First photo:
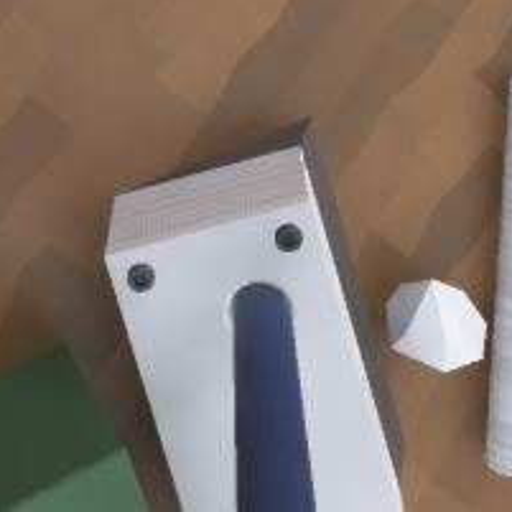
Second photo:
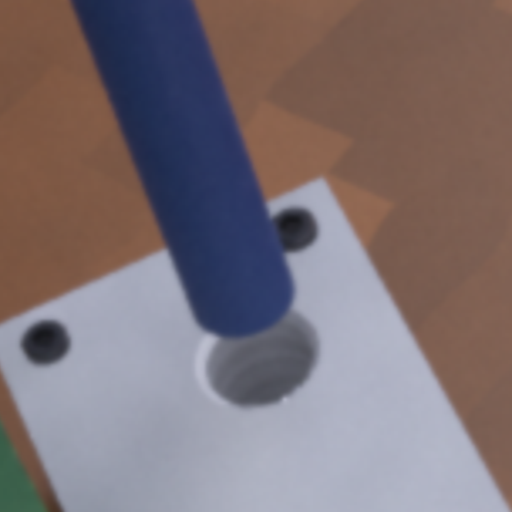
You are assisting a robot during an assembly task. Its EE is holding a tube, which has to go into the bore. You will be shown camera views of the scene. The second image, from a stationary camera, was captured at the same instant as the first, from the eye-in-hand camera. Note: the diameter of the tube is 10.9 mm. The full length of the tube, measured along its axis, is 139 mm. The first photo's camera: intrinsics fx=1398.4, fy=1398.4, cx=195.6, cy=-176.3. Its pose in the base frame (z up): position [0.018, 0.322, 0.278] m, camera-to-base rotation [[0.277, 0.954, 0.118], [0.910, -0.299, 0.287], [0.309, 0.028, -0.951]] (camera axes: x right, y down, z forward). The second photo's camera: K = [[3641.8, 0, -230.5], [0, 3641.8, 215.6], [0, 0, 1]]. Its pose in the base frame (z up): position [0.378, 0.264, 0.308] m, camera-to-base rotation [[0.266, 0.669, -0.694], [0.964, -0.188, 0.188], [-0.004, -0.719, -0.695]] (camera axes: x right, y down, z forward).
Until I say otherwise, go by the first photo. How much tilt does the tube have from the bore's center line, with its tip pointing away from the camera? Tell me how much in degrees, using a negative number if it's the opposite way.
+4

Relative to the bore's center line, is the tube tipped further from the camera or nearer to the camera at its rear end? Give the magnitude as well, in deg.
4 degrees nearer

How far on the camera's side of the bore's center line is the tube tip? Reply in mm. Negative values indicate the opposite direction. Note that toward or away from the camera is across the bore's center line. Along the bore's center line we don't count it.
+2.3

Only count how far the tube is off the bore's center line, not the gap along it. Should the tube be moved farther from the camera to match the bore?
Yes
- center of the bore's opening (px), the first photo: (258, 313)
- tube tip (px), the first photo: (262, 319)
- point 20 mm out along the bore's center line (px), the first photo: (262, 368)
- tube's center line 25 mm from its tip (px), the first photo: (266, 382)
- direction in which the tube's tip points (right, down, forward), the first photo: [0.02, -0.06, 1.00]
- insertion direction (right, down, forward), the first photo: [0.01, -0.13, 0.99]
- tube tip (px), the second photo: (243, 297)
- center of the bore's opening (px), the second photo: (257, 356)
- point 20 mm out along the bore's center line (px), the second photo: (210, 238)
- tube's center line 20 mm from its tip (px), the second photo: (193, 165)
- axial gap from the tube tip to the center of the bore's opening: 7.0 mm
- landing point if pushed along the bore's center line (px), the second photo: (259, 338)
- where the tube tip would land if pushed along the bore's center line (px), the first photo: (261, 301)
